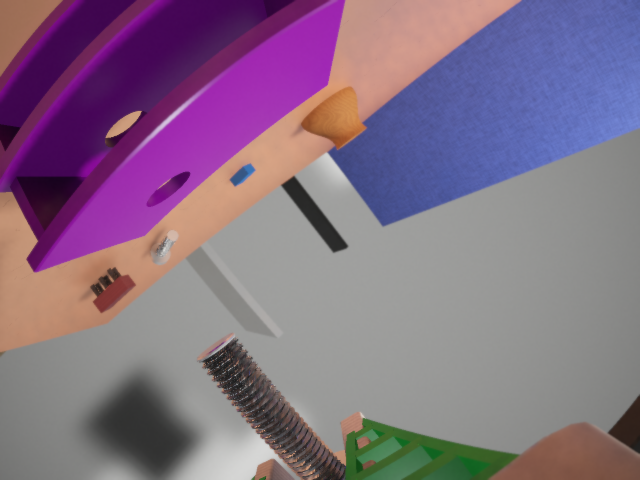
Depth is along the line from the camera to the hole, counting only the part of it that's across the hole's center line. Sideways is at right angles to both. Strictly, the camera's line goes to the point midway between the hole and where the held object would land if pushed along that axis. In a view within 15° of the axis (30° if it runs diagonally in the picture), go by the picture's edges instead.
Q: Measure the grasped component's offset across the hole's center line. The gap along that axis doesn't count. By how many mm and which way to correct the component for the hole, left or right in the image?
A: 14.6 mm right
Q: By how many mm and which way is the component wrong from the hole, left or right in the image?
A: 14.6 mm left
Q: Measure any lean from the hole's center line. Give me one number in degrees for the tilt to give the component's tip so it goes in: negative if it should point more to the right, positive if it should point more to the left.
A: +6°
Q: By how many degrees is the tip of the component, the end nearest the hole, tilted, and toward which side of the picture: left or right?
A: 6° to the right
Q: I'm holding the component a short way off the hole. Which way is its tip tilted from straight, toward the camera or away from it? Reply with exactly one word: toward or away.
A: away
